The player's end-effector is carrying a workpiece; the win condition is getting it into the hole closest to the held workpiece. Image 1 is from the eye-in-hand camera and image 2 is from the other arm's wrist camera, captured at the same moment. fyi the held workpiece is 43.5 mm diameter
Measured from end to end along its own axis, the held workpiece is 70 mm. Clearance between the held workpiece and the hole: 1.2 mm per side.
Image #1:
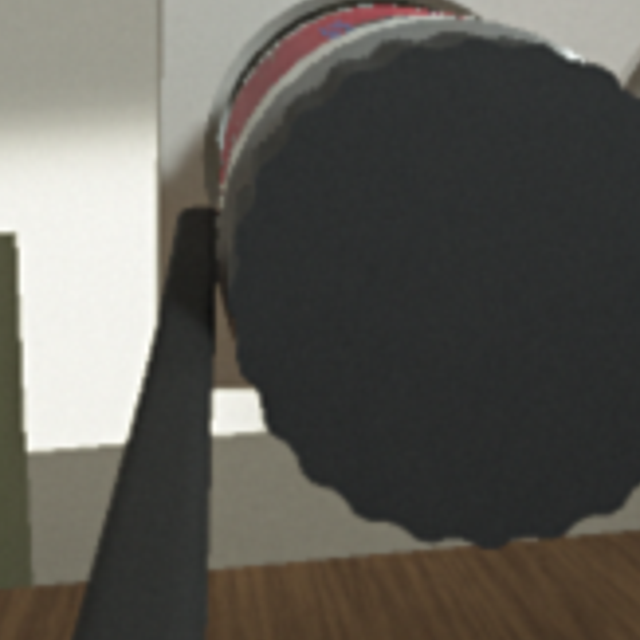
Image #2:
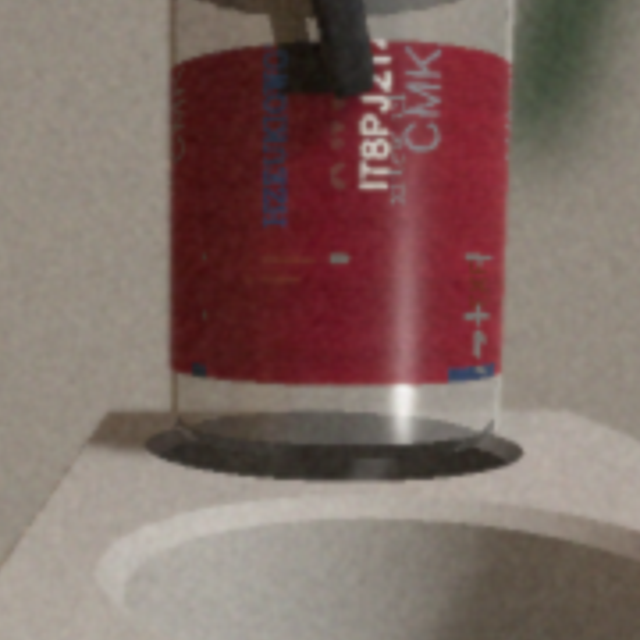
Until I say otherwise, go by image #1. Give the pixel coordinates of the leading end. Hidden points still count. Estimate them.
[375, 158]
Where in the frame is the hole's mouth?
[377, 158]
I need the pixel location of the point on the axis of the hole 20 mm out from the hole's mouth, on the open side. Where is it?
[397, 183]
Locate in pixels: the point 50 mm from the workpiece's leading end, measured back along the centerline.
[438, 237]
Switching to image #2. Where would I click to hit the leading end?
[331, 431]
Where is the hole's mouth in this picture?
[330, 443]
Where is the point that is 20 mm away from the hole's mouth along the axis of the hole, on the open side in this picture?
[332, 293]
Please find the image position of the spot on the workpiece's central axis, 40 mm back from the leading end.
[336, 128]
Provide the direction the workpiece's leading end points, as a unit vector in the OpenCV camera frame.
[0.00, 0.99, 0.12]
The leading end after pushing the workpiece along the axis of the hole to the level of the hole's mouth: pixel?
[331, 442]
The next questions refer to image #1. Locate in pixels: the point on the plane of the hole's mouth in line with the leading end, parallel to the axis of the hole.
[374, 156]
